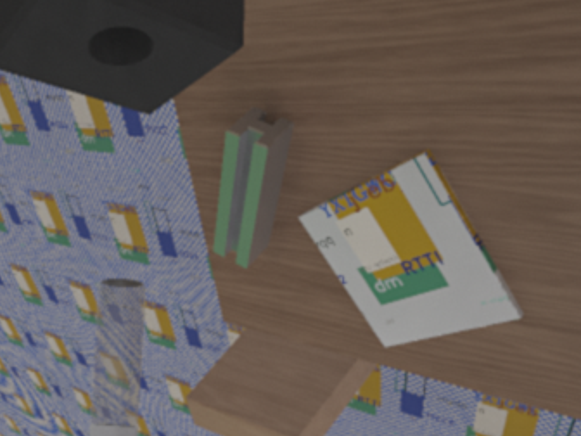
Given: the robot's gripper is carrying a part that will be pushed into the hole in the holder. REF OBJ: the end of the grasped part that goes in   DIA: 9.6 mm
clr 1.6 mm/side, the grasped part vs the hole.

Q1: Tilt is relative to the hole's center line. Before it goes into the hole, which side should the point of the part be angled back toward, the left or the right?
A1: It should be angled back toward the left.

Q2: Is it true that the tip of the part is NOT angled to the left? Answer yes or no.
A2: yes

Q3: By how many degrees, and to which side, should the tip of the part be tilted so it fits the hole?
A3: 4° to the left
